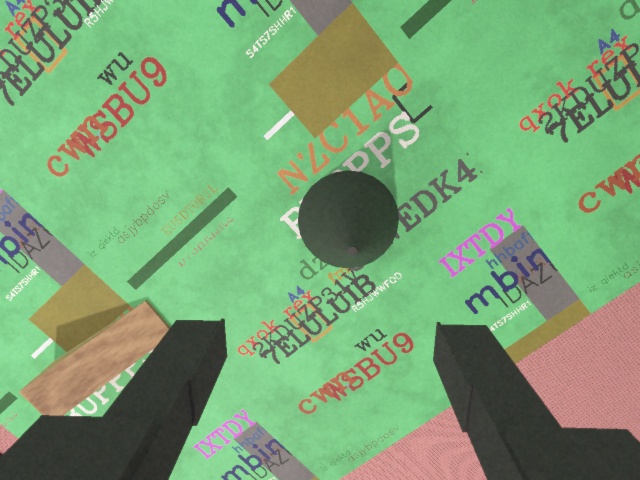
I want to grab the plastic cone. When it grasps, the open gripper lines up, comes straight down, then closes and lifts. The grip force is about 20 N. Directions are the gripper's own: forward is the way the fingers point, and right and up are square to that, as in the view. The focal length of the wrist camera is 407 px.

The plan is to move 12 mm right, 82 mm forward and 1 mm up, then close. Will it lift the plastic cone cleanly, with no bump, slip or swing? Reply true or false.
false

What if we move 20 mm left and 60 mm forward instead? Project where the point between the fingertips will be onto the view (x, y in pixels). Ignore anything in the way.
[287, 270]

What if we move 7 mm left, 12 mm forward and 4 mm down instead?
[308, 331]
